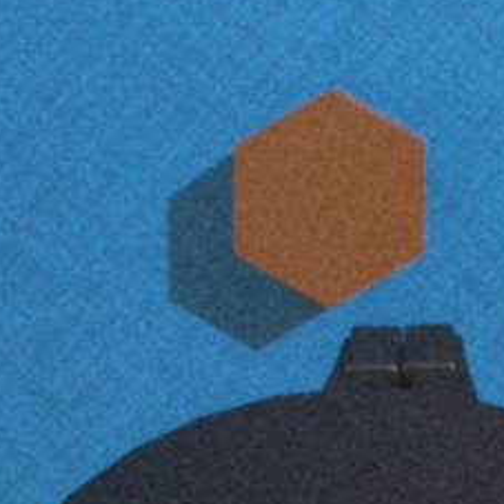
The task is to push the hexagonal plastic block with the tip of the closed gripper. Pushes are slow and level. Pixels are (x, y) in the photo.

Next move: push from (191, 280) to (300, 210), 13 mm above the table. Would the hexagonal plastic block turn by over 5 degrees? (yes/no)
no
